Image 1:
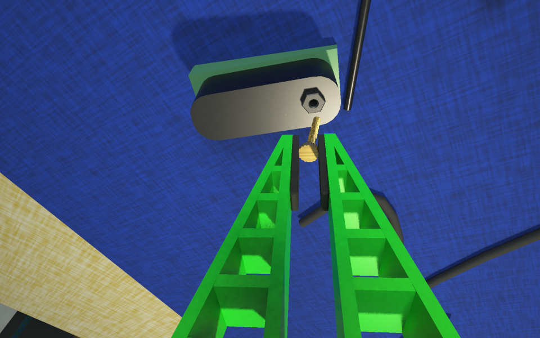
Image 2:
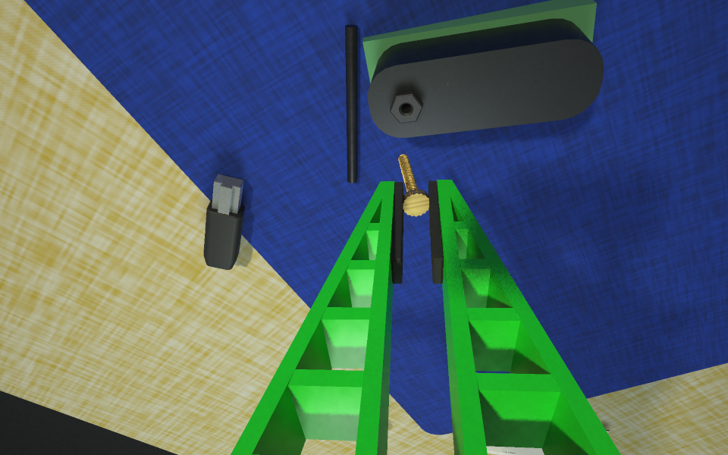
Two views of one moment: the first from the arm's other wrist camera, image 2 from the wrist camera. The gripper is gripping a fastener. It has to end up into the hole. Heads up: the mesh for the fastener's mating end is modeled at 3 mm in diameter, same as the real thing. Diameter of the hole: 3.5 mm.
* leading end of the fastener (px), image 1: (316, 119)
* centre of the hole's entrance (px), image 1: (313, 103)
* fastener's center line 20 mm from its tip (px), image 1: (310, 147)
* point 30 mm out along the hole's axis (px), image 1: (319, 138)
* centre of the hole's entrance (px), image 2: (406, 109)
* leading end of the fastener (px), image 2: (403, 158)
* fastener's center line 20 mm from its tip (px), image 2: (413, 196)
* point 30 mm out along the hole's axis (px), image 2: (399, 154)
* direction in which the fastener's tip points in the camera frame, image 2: [-0.07, -0.62, 0.78]
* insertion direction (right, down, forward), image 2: [0.13, -0.62, 0.77]
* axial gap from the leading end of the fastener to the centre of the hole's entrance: 23.4 mm
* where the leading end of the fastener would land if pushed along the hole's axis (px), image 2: (407, 123)
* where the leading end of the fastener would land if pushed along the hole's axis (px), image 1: (312, 93)
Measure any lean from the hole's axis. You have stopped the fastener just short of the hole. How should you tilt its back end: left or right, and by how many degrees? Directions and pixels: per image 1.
Right, 11°
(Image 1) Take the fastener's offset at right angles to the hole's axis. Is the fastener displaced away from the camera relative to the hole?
No
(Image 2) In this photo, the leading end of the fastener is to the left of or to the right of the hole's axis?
right
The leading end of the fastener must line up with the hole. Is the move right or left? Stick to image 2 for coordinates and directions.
left
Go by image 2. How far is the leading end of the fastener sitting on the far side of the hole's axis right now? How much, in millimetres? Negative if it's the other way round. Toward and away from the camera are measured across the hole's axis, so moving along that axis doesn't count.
4.9
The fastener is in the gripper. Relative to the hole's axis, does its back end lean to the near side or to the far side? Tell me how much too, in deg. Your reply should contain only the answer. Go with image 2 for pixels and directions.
near side, 1°
